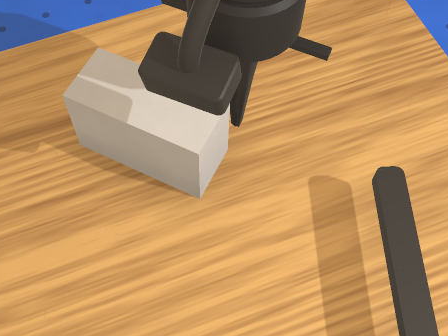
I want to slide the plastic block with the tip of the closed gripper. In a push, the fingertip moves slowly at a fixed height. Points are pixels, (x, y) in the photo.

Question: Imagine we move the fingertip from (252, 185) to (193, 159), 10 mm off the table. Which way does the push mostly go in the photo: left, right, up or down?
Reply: left

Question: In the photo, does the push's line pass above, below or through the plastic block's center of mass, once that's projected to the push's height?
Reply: Through it

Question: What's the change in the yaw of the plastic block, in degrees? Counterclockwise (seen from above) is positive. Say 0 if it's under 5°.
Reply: 0
